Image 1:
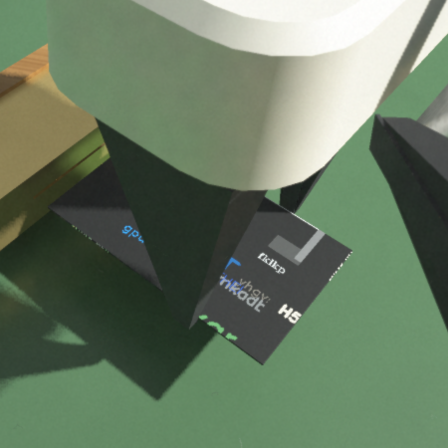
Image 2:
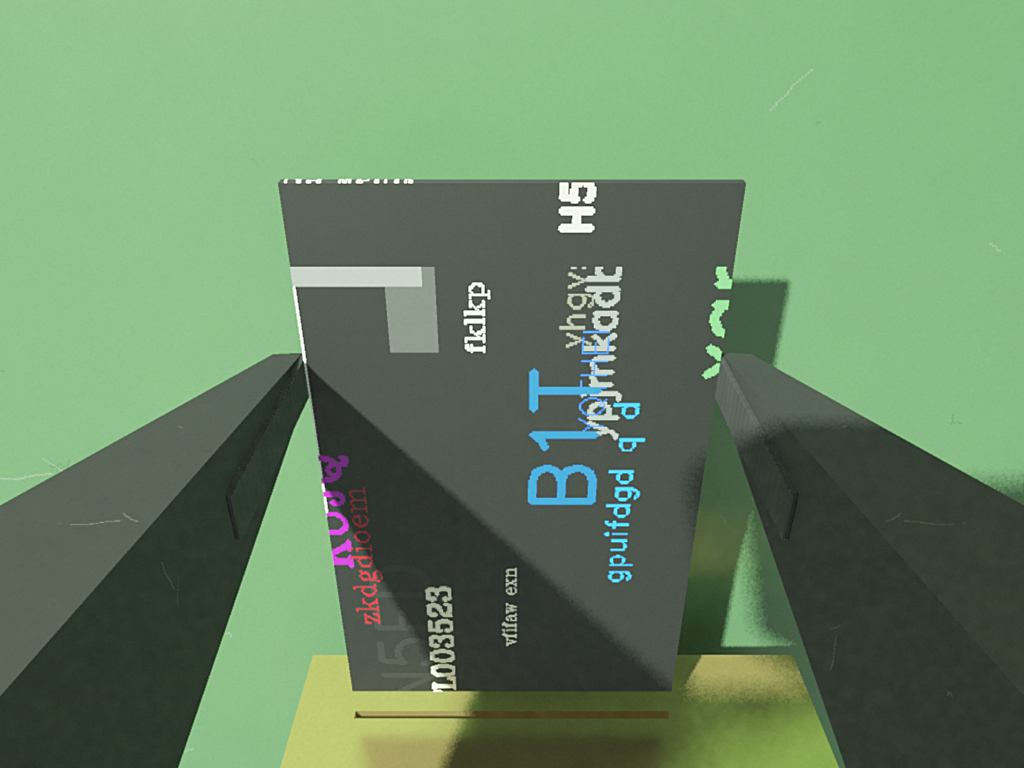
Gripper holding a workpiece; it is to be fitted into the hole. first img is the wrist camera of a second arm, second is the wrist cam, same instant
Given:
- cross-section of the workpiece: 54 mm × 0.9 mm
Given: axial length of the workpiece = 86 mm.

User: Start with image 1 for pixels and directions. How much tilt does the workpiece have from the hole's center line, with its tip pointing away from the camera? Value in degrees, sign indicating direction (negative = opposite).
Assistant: 0
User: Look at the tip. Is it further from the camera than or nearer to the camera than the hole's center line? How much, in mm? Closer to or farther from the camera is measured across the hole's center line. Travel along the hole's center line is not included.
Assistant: 0.0 mm
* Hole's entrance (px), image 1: (88, 155)
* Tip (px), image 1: (101, 164)
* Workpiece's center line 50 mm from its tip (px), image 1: (215, 240)
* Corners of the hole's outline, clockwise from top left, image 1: (35, 195), (136, 117), (136, 120), (35, 198)
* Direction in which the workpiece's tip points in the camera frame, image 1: [-0.77, -0.49, 0.41]
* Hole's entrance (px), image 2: (512, 714)
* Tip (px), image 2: (511, 690)
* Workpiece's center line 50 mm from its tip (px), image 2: (511, 442)
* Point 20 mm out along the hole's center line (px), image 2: (512, 631)
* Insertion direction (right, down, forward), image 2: [0.00, 0.88, 0.48]
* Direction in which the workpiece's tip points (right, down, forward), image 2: [0.00, 0.88, 0.48]
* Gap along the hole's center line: 6.1 mm
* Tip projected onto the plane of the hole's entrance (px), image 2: (511, 714)
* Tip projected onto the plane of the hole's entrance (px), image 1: (88, 155)
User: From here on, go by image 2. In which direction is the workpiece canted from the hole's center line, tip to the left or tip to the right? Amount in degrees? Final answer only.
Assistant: 0 deg
